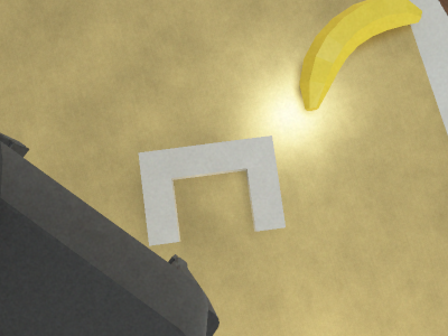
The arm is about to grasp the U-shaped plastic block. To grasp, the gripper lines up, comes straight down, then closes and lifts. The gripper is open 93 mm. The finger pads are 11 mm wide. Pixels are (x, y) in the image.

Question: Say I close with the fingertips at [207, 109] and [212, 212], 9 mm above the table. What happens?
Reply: It's held firmly, and lifts cleanly.
